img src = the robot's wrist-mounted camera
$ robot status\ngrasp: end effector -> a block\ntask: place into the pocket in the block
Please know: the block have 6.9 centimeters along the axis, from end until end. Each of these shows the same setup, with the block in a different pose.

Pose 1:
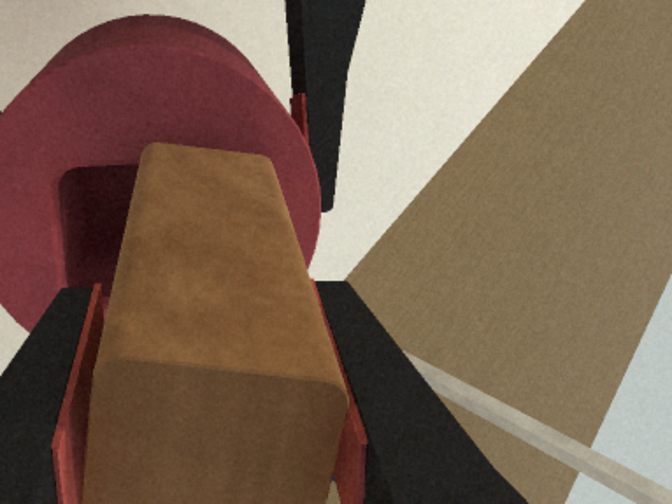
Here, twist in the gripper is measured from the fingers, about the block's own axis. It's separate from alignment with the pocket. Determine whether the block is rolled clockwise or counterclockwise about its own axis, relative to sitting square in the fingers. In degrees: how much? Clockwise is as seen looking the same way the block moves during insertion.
9 deg clockwise
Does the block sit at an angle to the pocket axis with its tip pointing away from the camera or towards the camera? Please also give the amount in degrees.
2 deg towards

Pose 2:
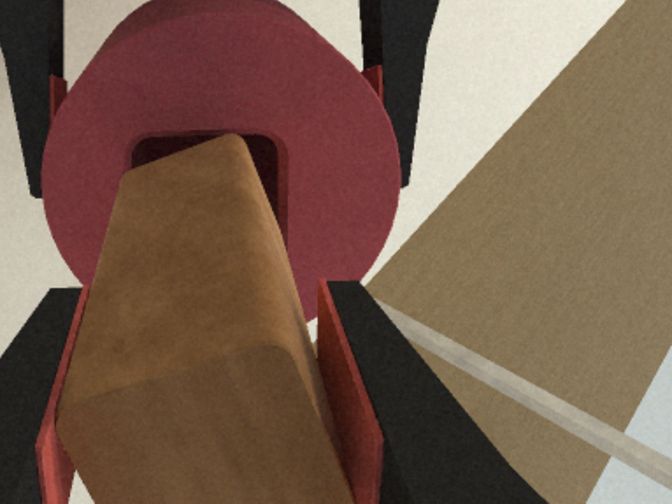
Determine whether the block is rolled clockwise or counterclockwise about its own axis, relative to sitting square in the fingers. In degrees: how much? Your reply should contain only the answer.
20 deg counterclockwise
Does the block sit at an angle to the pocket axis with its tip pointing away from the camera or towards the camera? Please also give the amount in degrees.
0 deg

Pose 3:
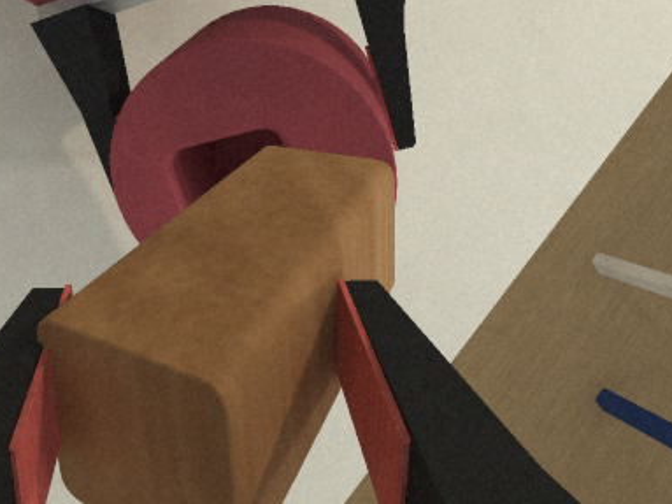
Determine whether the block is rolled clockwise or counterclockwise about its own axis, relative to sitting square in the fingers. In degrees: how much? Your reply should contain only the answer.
4 deg counterclockwise
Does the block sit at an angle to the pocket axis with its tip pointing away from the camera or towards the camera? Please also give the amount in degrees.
5 deg towards

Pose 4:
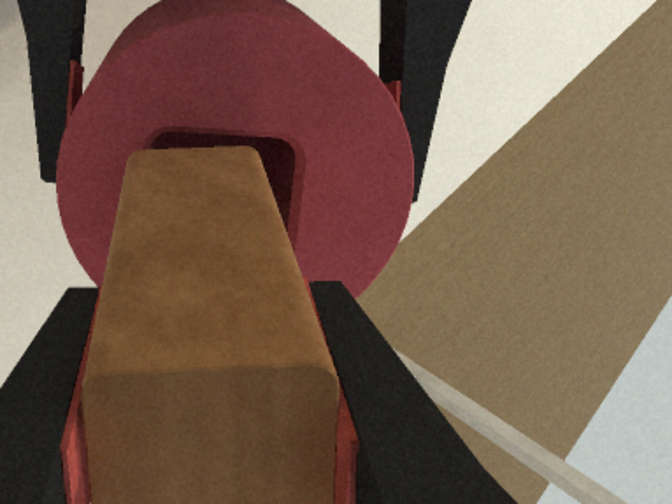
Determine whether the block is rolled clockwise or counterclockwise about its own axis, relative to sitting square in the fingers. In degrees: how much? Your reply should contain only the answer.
0 deg
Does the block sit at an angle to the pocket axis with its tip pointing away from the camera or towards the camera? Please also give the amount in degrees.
0 deg

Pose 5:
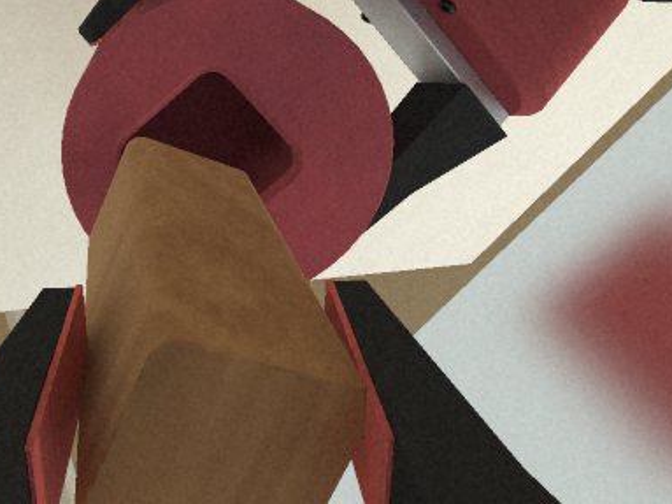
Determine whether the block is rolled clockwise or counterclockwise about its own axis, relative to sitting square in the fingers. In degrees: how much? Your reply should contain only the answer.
24 deg clockwise
